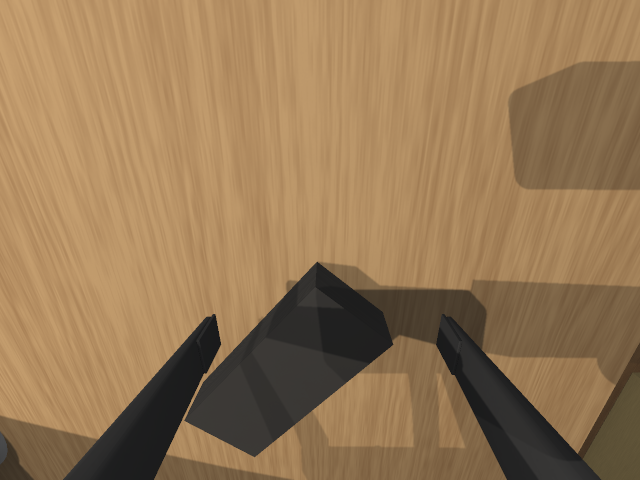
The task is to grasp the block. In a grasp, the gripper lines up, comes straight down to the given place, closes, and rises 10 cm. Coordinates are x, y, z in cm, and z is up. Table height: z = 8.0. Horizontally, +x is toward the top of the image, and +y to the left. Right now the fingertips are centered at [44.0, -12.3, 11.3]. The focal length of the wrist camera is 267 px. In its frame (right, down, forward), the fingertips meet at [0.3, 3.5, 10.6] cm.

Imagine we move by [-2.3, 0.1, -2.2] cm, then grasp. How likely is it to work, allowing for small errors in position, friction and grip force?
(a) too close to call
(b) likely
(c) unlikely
a

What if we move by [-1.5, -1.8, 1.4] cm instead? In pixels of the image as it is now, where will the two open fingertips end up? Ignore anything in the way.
[259, 387] and [497, 389]

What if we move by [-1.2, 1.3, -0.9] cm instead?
[201, 337] and [396, 337]

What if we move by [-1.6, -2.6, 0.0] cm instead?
[284, 360] and [494, 361]

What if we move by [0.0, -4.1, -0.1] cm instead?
[321, 328] and [542, 329]

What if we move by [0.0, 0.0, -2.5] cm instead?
[238, 293] and [417, 293]

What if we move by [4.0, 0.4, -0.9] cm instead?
[202, 228] and [436, 226]
